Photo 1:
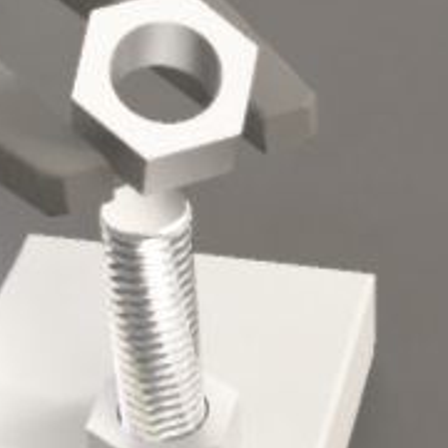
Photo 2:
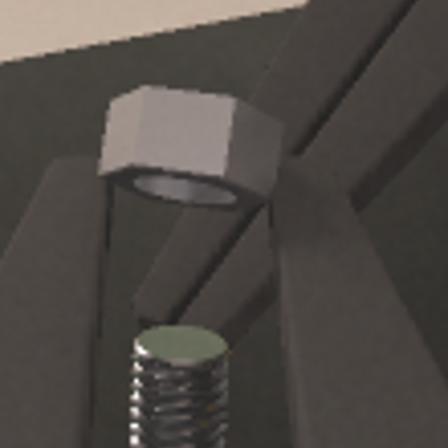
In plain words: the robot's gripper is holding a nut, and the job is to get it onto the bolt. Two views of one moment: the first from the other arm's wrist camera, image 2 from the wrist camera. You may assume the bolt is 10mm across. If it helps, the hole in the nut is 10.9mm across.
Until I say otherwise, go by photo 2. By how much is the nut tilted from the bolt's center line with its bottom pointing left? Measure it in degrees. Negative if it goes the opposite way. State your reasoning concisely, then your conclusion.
Bottom at [184, 190]
10 mm back along its center line: [198, 98]
If it were straight, that would be at [187, 97]
The difference has a component of 10.4 px right
At about 9.6 px/mm, that's 10.4 / 9.6 = 1.1 mm
Its top leans asin(1.1 / 10) = 6° that way, so its bottom points left
Answer: 6

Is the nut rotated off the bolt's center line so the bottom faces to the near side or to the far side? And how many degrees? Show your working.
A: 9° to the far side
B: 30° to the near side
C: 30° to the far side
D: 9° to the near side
If it were straight, the nut would be seen about 72° from end-on
It's seen about 102° from end-on
Its top leans 102 - 72 = 30° to the far side, so its bottom points to the near side
Answer: B

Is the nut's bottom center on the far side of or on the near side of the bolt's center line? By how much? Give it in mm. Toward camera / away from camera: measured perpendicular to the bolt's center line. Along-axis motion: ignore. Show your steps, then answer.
Photo 2: bottom at [184, 190], bolt at [181, 342]
Photo 1: bottom at [160, 114], bolt at [144, 207]
Let g be the gap along the axis, d the offset away from photo 2's camera, and s the offset to the right in photo 2
s ≈ -0.4 mm
In photo 2 it looks 15.4 mm out along the axis: 0.92 g + 0.39 d = 15.4
In photo 1 it looks 8.9 mm out along the axis: 0.81 g - 0.54 d - 0.22 s = 8.9
Solving: g = 14.5 mm, d = 5.4 mm
Answer: far side, 5.4 mm
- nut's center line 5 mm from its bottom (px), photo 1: [163, 89]
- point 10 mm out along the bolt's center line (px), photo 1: [137, 127]
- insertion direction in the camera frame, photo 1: [0.02, 0.71, 0.70]
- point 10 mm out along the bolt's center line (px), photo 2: [185, 249]
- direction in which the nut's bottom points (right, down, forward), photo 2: [-0.18, 0.93, -0.32]
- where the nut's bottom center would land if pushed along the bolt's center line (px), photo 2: [178, 322]
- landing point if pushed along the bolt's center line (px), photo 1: [170, 232]
